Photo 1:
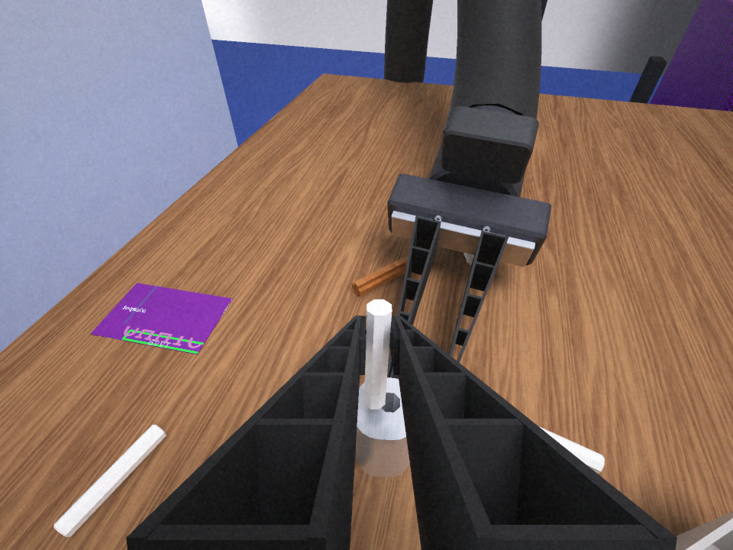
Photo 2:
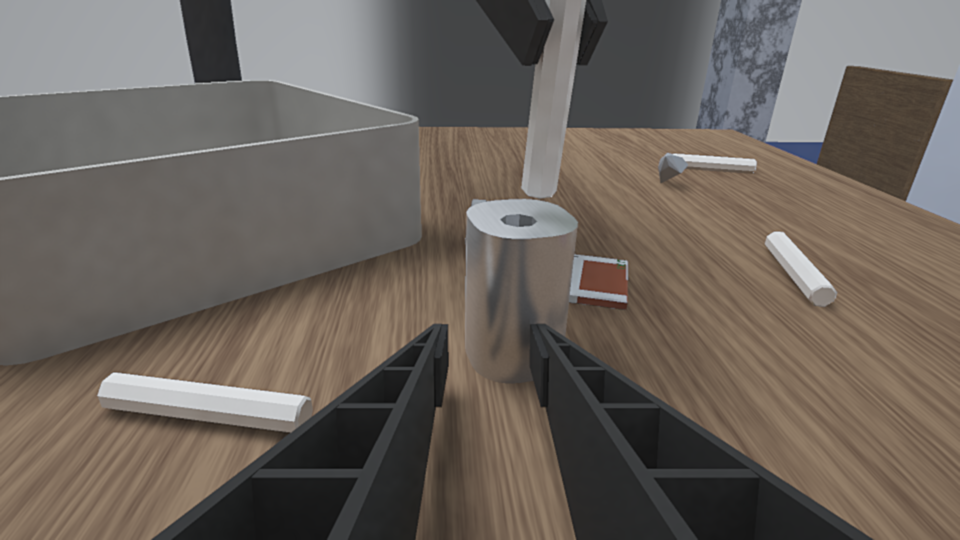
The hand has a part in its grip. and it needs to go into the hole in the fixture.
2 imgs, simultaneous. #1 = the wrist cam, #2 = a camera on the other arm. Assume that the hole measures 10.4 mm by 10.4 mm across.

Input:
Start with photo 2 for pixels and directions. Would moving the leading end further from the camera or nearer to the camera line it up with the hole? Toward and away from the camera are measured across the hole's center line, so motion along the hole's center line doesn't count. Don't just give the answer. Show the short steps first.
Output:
Photo 2: leading end at (538, 191), hole at (518, 220)
Photo 1: leading end at (374, 401), hole at (389, 402)
Let g be the gap along the axis, d the offset away from photo 2's camera, and s the offset to the right in photo 2
s ≈ 5.4 mm
In photo 2 it looks 9.0 mm out along the axis: 0.94 g + 0.35 d - 0.01 s = 9.0
In photo 1 it looks -0.4 mm out along the axis: 0.47 g - 0.83 d + 0.29 s = -0.4
Solving: g = 7.2 mm, d = 6.5 mm
So: nearer
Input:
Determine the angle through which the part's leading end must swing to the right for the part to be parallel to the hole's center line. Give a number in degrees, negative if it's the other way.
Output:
3
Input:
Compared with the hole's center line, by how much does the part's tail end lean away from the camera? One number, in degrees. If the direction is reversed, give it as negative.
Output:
-9
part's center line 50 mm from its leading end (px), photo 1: (378, 323)
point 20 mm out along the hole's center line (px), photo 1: (391, 381)
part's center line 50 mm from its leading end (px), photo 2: (563, 10)
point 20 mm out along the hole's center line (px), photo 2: (522, 153)
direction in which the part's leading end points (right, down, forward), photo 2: [-0.06, 0.82, 0.58]
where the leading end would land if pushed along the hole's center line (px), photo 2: (536, 214)
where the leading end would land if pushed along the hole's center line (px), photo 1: (374, 408)
